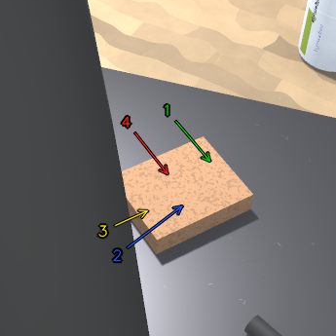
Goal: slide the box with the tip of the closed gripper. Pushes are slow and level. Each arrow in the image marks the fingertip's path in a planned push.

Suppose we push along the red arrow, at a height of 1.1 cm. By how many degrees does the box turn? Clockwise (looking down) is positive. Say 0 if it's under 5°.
0

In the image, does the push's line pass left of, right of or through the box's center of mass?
Through it

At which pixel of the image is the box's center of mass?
(180, 192)
